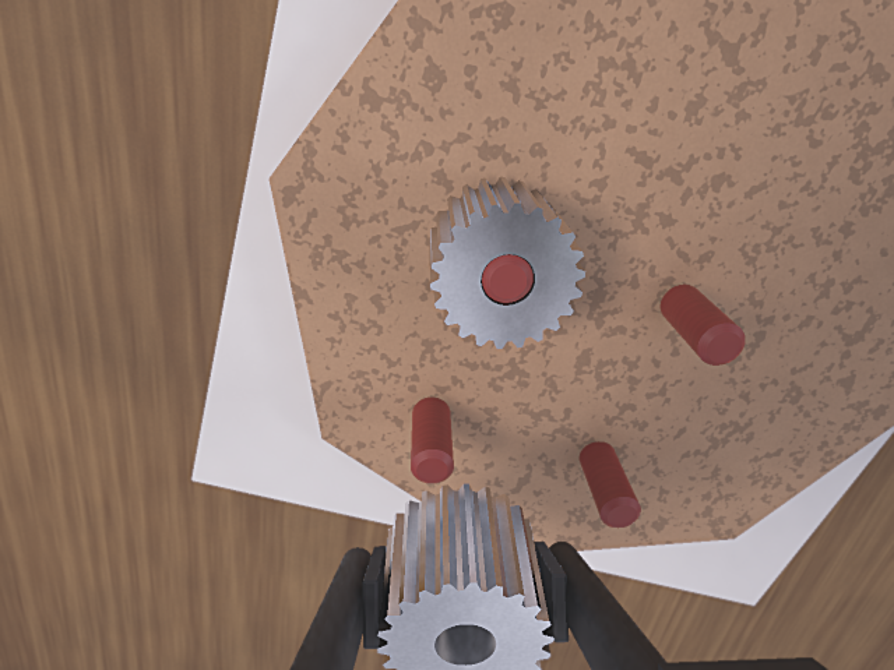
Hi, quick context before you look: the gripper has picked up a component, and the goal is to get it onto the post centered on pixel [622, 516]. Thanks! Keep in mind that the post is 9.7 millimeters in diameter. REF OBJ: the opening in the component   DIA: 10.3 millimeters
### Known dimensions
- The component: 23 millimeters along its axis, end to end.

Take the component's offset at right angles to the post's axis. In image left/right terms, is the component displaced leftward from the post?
Yes

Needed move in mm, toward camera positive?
-18.7 mm

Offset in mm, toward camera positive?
18.7 mm

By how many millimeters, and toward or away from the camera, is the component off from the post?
18.7 mm toward the camera.
